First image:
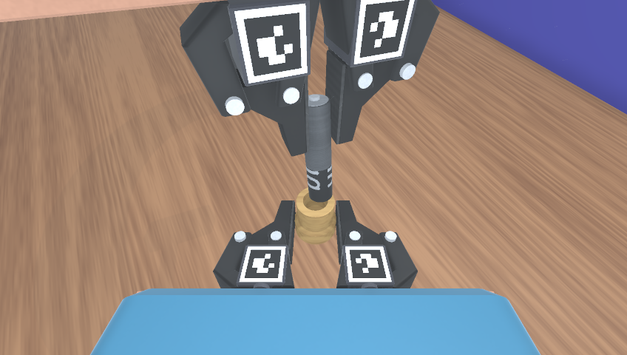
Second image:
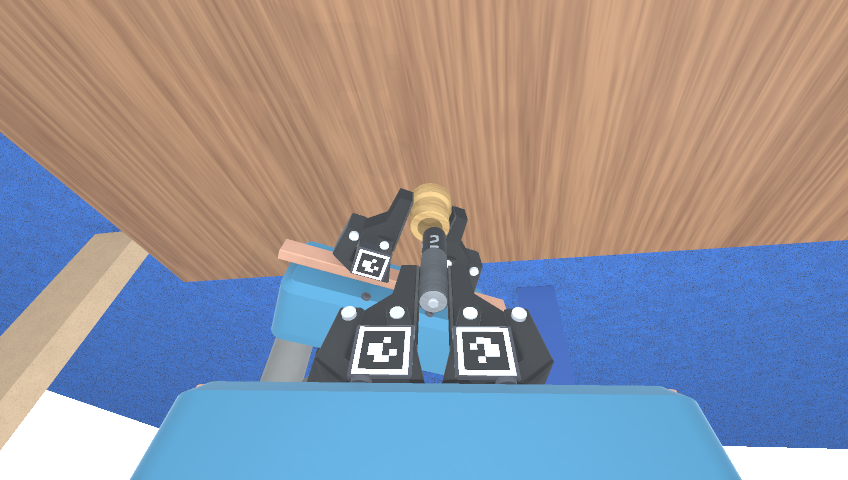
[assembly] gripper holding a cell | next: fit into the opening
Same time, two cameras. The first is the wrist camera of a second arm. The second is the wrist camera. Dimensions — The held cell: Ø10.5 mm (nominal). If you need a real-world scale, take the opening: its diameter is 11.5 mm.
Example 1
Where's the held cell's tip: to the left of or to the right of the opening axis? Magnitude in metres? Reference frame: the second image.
0.0021 m right
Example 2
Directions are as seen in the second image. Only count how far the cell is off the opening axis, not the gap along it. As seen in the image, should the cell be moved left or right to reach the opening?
Left
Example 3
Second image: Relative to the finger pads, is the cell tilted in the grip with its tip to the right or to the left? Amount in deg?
0°
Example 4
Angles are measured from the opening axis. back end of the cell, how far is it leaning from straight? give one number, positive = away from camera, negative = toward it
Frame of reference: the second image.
-8°
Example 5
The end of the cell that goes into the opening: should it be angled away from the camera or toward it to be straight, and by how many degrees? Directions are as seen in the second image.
Toward the camera, 8°
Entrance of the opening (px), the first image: [315, 200]
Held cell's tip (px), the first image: [320, 194]
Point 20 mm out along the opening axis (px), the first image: [315, 170]
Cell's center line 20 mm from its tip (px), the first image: [318, 158]
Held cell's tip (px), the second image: [434, 236]
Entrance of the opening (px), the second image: [429, 228]
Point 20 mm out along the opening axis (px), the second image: [429, 257]
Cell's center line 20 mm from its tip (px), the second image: [433, 261]
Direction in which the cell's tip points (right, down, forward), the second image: [0.03, -0.52, 0.85]
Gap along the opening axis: 0.0047 m
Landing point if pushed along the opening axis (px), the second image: [434, 230]
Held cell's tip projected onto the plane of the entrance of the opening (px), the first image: [320, 201]
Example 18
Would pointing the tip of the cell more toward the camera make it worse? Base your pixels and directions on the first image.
Yes
